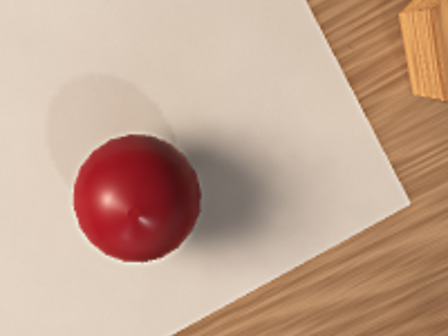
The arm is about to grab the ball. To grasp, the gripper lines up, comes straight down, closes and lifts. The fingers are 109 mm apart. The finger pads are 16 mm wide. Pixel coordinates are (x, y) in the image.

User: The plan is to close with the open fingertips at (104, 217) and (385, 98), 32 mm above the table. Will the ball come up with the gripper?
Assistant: No
